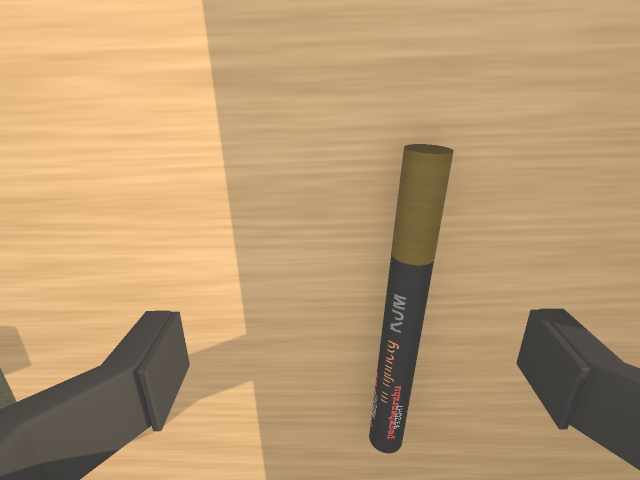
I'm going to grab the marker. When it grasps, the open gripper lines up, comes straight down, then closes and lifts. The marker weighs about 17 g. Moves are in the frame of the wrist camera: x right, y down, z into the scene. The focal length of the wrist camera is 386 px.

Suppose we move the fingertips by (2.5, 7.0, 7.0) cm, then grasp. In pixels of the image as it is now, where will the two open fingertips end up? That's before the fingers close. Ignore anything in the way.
(285, 443) and (498, 442)

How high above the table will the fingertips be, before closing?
0.7 cm

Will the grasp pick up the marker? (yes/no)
yes

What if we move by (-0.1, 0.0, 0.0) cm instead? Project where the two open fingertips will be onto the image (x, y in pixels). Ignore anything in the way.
(180, 338) and (517, 336)

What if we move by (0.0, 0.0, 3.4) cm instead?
(214, 317) and (478, 315)
